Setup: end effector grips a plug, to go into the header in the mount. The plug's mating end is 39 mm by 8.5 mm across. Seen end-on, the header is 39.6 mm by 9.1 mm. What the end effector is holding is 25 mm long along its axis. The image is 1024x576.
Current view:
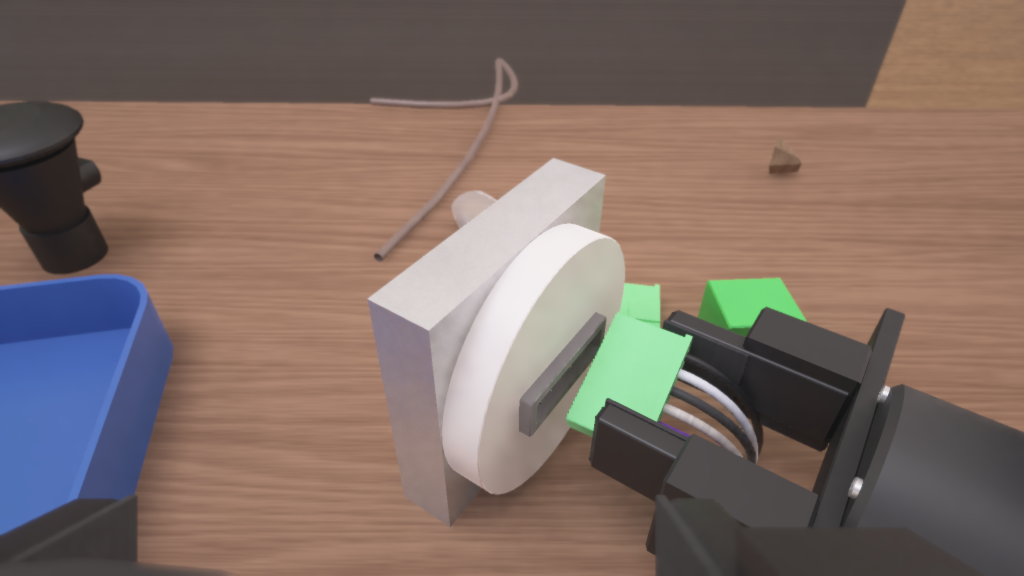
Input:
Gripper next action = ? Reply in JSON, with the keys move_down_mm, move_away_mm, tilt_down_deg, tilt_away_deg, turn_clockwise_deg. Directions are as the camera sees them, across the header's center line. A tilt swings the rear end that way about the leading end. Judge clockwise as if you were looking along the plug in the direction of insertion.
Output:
{"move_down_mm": 4.8, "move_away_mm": -4.1, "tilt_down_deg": 3, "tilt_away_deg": -4, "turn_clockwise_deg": 23}
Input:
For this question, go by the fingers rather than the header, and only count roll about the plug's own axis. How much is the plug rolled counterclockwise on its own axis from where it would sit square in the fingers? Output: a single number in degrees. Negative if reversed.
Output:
+24
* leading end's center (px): [592, 367]
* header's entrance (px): [570, 374]
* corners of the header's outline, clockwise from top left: [602, 327], [599, 347], [536, 425], [537, 405]
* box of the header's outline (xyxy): [536, 327, 602, 425]
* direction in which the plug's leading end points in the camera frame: [-0.87, -0.33, 0.36]
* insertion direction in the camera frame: [-0.82, -0.37, 0.43]
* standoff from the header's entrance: 4 mm
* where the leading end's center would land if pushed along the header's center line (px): [580, 362]
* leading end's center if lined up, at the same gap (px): [583, 380]
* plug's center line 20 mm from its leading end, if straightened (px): [650, 395]
